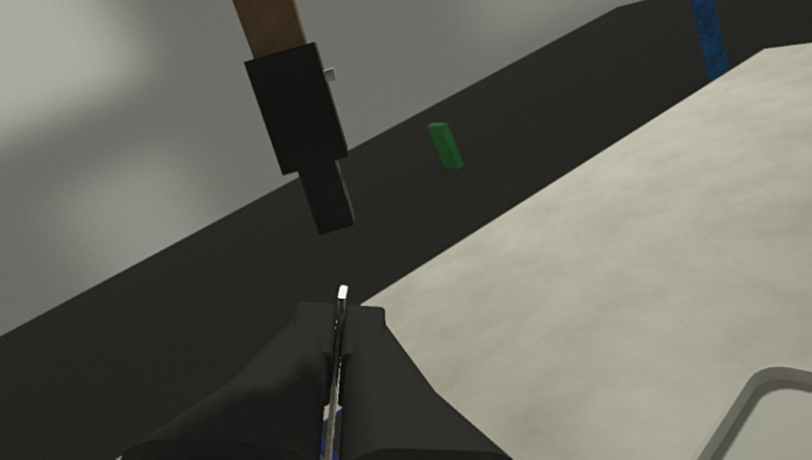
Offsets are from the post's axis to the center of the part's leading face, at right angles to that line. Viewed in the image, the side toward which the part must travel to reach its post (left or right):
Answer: Right

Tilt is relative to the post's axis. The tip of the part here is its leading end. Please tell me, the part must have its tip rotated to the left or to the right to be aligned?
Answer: To the left.

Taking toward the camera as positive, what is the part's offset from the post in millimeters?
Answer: -5 mm

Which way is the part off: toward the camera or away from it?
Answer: Away from the camera, 5 mm.

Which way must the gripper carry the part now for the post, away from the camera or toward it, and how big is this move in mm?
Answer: Toward the camera, 5 mm.
